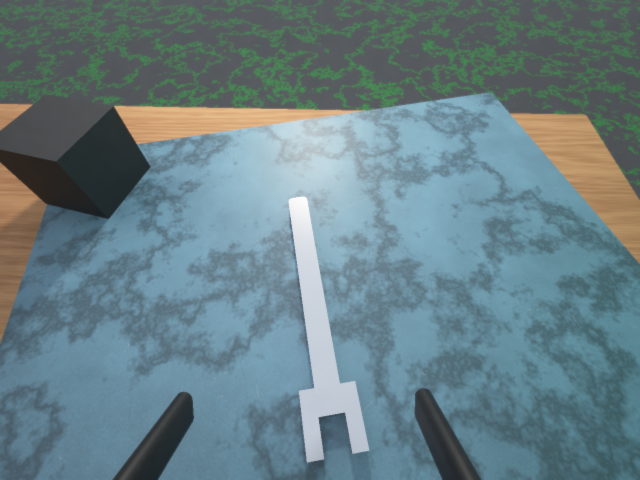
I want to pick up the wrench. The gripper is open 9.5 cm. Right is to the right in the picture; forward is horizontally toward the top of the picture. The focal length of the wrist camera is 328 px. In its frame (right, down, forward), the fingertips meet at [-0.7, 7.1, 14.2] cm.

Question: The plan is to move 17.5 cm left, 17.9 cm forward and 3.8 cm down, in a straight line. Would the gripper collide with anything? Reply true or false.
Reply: true

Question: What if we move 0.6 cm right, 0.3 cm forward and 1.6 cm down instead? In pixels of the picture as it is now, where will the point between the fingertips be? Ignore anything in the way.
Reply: [319, 402]

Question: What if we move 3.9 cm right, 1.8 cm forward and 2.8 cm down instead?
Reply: [380, 374]
